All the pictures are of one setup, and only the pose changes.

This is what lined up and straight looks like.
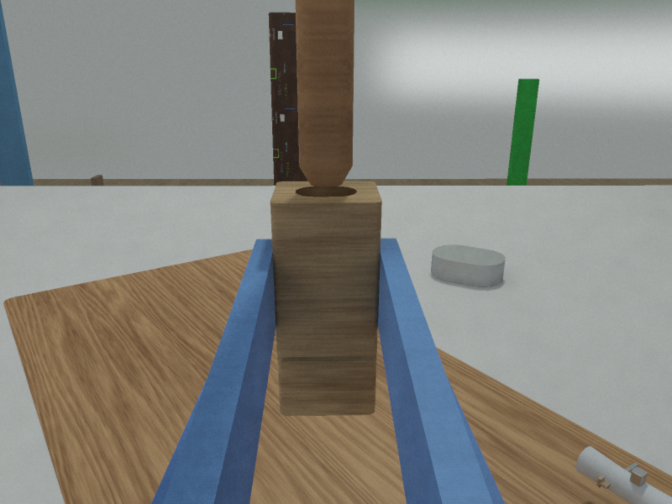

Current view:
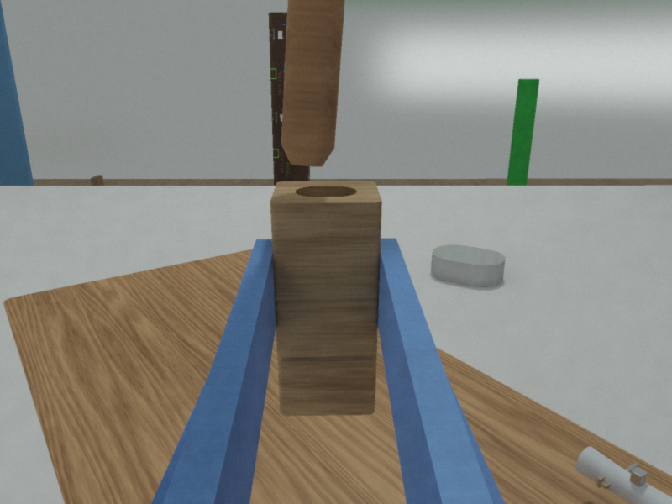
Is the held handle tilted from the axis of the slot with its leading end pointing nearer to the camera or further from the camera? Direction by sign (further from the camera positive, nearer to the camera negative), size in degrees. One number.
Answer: -7
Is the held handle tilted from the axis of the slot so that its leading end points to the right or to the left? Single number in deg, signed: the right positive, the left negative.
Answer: -4

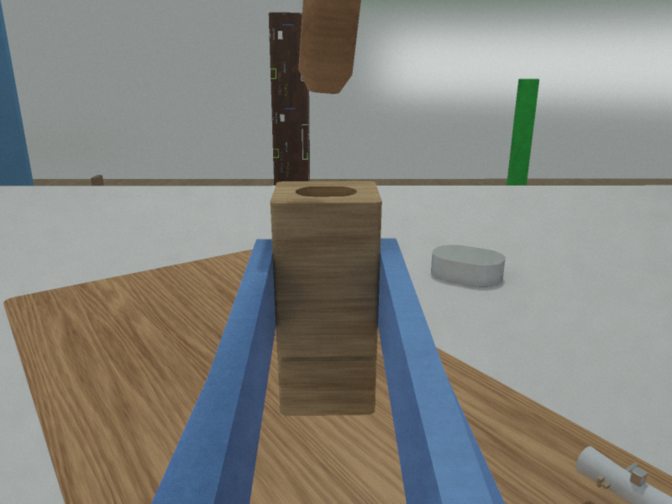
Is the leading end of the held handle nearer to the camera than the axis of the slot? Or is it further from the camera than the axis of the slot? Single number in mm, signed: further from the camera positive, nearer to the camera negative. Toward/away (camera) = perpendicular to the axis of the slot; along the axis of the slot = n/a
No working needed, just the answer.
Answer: +5.6
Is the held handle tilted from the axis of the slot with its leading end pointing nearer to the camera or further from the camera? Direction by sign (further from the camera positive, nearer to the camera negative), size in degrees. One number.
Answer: +11
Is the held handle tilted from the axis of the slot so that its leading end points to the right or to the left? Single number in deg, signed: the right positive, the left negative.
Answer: -6

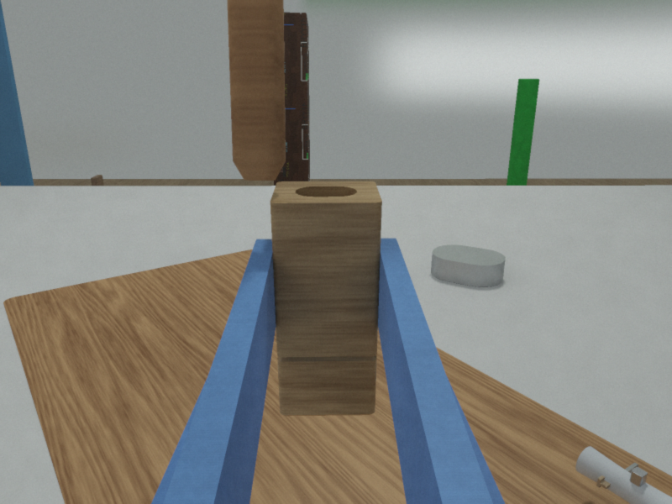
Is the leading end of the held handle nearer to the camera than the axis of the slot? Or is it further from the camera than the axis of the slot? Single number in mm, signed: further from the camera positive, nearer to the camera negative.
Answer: +1.4
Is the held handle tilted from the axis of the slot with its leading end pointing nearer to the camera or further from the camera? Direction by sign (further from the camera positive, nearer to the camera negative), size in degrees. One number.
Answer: -8
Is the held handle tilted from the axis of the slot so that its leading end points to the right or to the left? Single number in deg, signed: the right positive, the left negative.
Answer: -1

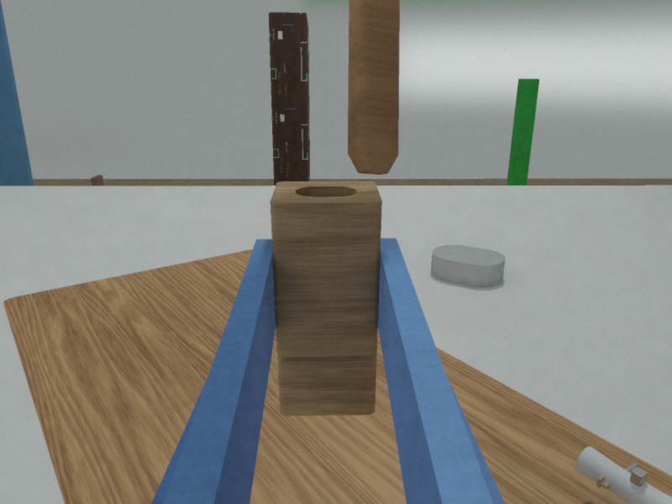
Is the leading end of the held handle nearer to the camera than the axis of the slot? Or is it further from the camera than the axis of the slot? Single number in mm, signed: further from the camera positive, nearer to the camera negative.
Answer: +0.5
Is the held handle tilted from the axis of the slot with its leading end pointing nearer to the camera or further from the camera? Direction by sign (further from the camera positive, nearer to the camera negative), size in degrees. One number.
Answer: -21
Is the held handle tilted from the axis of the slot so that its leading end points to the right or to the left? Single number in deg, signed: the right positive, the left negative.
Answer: 0
